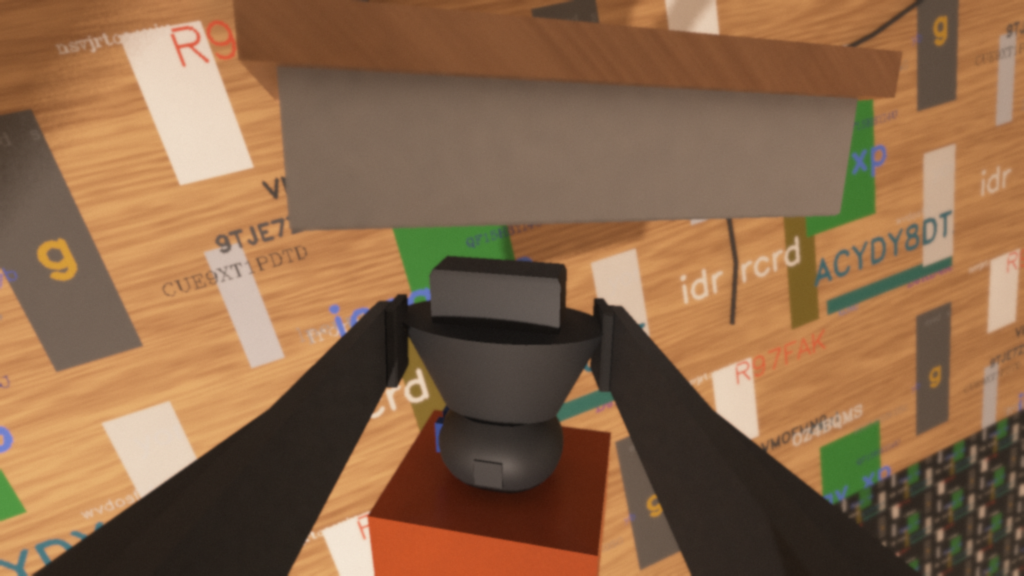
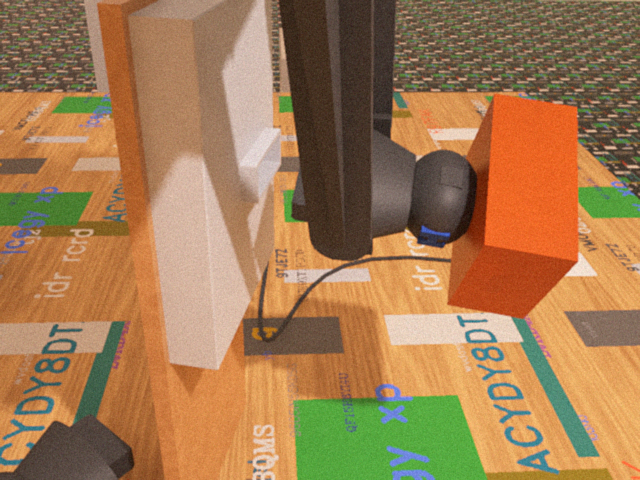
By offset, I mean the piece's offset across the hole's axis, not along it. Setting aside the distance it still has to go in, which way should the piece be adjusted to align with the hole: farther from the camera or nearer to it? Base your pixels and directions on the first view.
Farther

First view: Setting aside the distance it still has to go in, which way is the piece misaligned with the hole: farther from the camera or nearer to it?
Nearer

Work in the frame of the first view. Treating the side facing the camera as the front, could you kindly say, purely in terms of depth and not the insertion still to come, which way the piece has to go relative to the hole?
Toward the back

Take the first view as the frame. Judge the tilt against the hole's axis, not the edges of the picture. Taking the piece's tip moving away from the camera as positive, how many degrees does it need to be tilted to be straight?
7.2°

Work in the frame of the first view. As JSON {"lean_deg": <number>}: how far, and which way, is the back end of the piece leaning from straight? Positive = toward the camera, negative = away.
{"lean_deg": -7.2}

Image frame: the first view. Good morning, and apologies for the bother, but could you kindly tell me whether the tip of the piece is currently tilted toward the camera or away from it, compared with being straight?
Toward

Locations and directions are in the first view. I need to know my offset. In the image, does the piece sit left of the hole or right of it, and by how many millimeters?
Left of it, 6.0 mm

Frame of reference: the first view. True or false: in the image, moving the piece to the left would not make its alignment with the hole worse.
False
